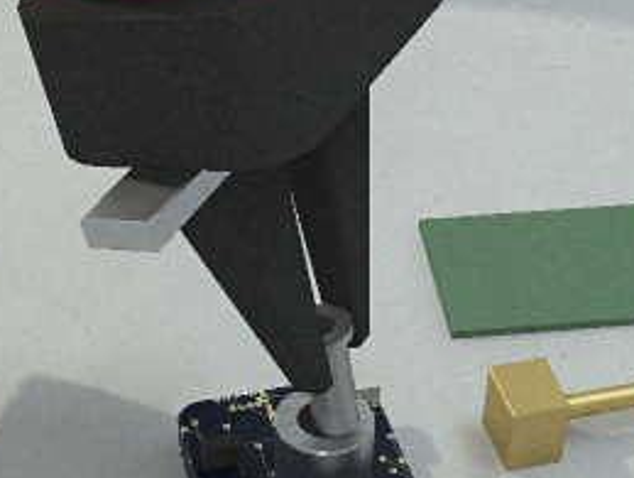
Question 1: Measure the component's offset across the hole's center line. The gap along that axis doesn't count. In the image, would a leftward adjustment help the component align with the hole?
Yes

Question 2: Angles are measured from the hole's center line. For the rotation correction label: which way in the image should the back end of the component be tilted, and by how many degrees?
Right, 10°

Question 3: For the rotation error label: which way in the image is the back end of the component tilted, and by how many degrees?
Left, 10°

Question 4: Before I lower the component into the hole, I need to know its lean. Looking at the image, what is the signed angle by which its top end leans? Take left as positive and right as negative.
10°
